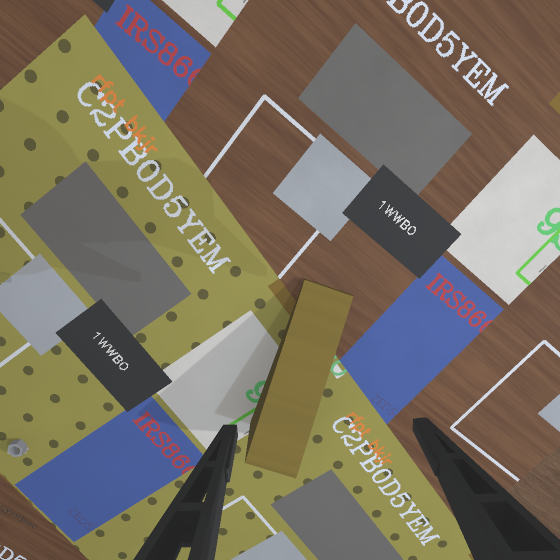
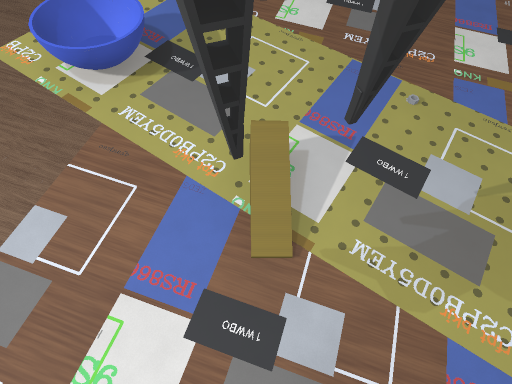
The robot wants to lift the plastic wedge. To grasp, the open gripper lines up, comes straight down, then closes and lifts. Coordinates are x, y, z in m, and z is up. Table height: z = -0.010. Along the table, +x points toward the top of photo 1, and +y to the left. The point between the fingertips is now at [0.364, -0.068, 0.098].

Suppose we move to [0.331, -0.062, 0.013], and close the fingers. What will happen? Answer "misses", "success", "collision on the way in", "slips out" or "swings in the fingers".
slips out

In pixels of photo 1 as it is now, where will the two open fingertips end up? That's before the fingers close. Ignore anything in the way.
[245, 387] and [352, 384]

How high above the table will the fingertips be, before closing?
0.023 m

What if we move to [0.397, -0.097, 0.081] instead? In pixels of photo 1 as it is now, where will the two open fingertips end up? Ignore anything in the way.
[318, 325] and [485, 318]

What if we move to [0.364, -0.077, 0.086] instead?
[265, 410] and [426, 404]
